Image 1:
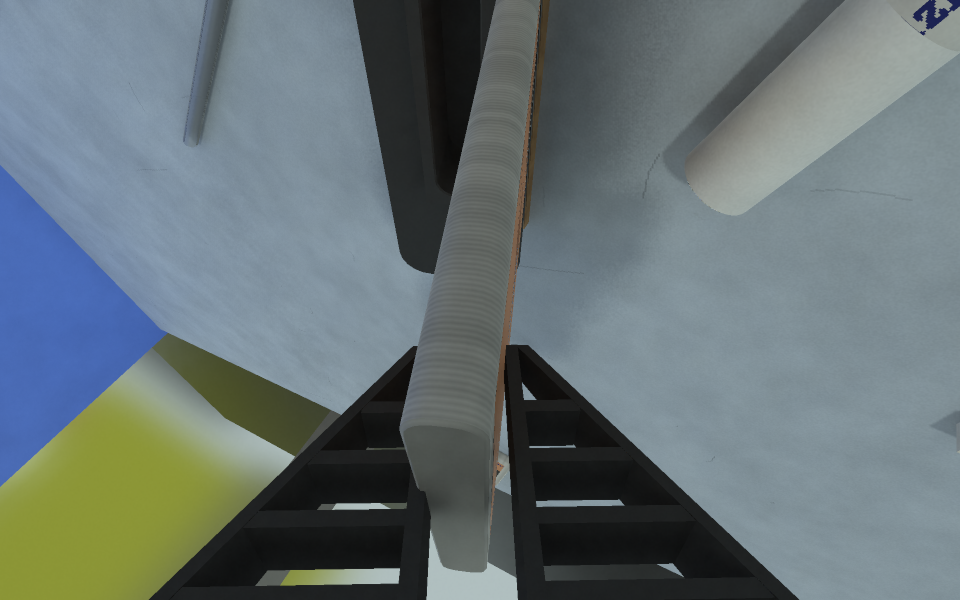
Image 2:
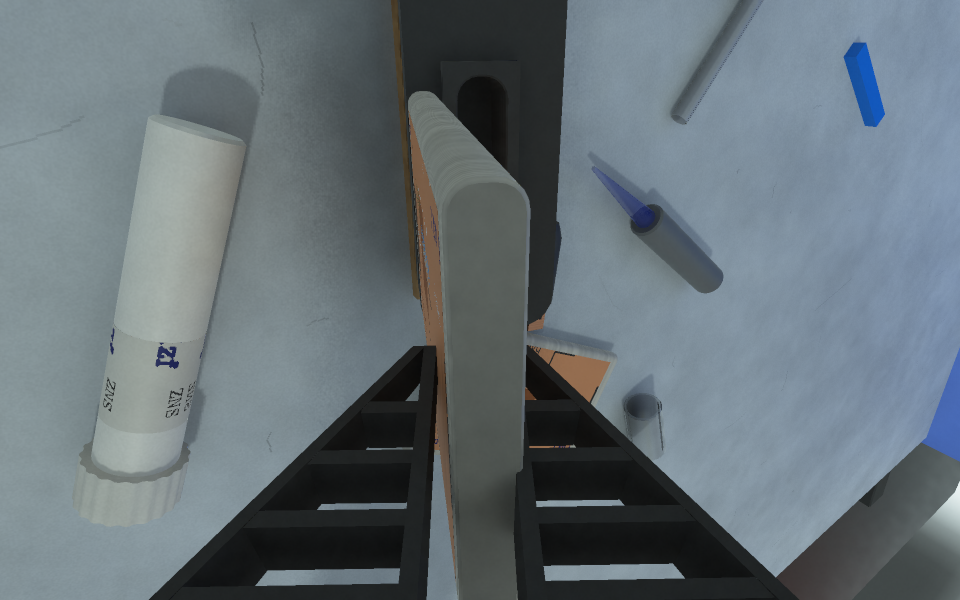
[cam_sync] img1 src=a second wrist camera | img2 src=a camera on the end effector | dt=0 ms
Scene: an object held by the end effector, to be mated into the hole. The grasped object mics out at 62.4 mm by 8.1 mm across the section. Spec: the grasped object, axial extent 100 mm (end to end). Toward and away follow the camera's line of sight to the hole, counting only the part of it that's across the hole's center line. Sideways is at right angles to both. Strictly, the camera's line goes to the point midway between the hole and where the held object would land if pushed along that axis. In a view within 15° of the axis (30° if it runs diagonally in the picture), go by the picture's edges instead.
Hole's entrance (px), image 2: (483, 204)
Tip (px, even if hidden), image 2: (429, 209)
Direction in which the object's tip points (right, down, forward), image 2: [-0.16, -0.43, 0.89]
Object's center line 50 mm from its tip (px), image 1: (495, 243)
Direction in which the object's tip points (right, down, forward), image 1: [0.12, -0.79, 0.61]
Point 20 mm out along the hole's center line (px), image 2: (495, 225)

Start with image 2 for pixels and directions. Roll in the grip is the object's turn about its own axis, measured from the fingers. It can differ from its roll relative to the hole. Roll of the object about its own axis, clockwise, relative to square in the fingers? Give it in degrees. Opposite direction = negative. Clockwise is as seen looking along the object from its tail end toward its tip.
-1
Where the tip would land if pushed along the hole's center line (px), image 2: (429, 209)
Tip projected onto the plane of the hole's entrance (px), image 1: (516, 95)
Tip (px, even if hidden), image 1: (516, 95)
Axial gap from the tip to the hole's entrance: 0.3 mm
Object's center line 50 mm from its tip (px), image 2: (446, 279)
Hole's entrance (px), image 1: (454, 93)

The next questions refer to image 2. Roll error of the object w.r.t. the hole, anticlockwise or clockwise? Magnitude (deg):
0°

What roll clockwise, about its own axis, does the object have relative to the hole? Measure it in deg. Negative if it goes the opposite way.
0

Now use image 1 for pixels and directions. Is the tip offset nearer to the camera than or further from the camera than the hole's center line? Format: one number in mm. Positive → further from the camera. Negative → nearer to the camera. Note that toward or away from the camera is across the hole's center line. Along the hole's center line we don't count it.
-3.4
